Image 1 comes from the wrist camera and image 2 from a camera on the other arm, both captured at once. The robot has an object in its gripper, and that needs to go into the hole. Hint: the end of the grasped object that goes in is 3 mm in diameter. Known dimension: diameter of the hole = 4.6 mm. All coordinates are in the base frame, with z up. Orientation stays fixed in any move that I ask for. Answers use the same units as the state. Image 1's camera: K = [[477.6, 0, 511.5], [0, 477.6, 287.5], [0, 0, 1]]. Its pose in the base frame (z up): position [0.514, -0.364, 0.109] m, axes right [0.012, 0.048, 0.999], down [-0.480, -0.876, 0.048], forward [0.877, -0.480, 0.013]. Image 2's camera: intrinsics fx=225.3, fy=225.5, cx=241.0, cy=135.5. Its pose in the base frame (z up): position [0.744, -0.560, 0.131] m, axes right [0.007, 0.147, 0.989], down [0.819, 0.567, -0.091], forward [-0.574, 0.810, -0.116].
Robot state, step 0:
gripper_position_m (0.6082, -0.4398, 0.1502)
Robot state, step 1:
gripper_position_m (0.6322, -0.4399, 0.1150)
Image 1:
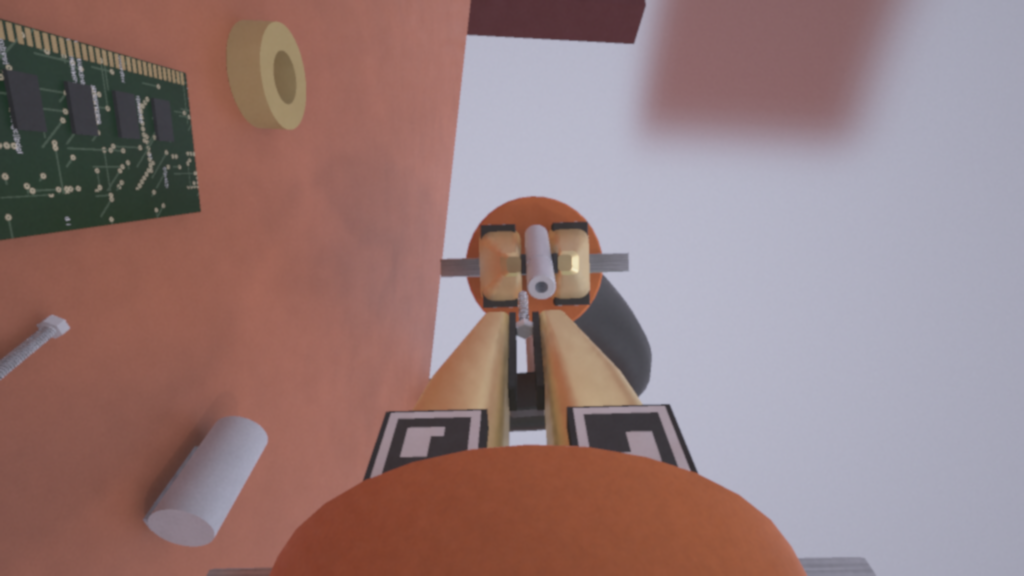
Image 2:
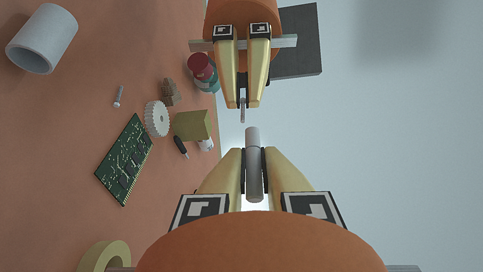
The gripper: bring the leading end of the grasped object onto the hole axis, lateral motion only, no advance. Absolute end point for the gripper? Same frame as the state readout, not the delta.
(0.6322, -0.4420, 0.1217)
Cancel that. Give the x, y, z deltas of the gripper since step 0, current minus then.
(0.0240, -0.0001, -0.0352)
